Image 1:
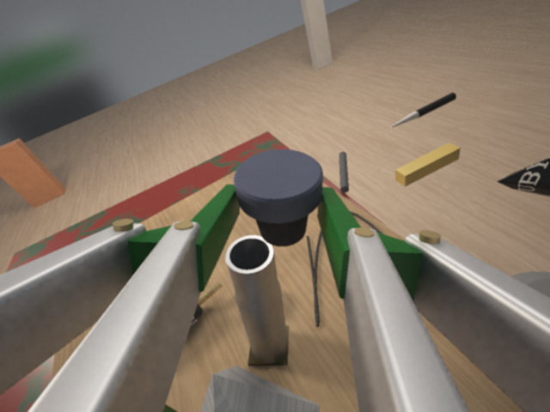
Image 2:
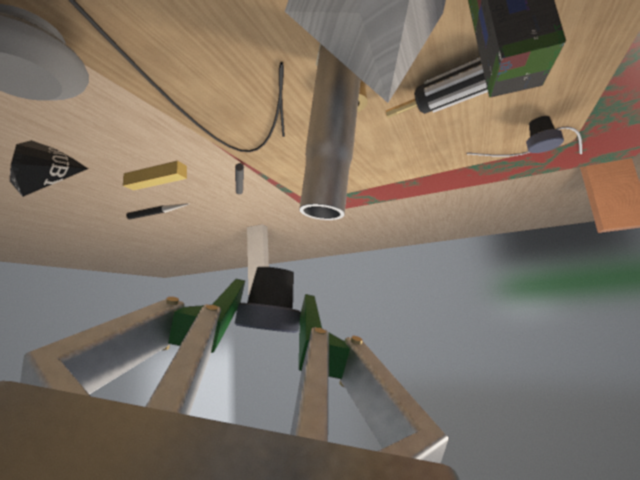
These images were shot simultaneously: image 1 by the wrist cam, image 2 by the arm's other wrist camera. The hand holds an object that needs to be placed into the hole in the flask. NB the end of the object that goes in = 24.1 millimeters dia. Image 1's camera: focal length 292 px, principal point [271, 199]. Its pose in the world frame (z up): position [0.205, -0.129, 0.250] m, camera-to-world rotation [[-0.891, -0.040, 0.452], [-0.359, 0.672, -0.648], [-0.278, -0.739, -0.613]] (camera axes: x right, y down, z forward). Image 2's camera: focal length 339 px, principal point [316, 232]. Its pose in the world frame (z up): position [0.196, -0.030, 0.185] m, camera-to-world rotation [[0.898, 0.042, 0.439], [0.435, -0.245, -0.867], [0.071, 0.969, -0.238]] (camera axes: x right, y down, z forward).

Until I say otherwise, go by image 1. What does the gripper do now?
Shift the object 19 mm left and 27 mm away from the camera. Then push it straight in.
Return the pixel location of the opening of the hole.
[249, 253]
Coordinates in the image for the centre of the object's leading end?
[283, 229]
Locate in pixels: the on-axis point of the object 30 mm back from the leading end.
[277, 174]
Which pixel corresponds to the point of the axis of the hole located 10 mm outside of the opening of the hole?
[247, 242]
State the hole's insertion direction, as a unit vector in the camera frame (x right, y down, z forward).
[0.09, 0.76, 0.65]
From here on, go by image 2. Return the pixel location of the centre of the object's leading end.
[275, 270]
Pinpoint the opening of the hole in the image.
[321, 212]
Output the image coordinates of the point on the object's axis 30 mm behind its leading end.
[266, 326]
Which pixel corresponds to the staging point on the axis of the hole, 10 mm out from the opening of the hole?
[320, 227]
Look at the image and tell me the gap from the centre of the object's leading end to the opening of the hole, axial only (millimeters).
45 mm
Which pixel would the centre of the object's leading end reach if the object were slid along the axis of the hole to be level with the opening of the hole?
[286, 194]
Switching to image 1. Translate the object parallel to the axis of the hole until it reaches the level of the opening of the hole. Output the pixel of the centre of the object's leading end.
[288, 285]
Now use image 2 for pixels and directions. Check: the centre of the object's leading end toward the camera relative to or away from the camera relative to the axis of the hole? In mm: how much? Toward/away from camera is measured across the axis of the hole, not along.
toward, 24 mm
